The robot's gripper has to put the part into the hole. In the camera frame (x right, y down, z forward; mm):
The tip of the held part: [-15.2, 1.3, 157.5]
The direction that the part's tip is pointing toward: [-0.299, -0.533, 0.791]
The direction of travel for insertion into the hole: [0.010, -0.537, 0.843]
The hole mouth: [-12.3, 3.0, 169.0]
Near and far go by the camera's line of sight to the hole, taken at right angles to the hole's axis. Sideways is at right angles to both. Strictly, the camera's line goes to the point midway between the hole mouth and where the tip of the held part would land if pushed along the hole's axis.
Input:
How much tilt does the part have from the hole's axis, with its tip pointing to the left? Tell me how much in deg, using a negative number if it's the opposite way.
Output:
18
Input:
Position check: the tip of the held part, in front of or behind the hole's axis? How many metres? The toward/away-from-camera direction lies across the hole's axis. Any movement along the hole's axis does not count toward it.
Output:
In front, 0.007 m
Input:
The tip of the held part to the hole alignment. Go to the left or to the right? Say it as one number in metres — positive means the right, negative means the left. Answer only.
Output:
0.004
